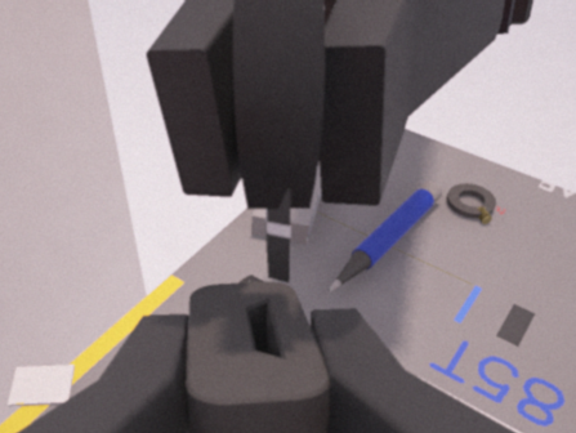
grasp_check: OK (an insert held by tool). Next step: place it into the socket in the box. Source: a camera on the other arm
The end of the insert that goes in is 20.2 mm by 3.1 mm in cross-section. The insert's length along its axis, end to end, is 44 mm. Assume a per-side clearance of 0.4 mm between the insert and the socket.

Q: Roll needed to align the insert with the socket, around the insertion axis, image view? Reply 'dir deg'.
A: ccw 5

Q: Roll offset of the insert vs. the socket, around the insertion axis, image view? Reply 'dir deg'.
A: cw 5

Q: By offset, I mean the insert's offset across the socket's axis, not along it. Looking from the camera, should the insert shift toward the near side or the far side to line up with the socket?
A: Far side

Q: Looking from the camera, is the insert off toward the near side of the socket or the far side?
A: Near side

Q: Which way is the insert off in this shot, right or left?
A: It's off to the right.

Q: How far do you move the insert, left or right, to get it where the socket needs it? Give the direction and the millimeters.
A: 2.4 mm left

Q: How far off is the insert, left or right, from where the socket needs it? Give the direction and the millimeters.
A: 2.4 mm right
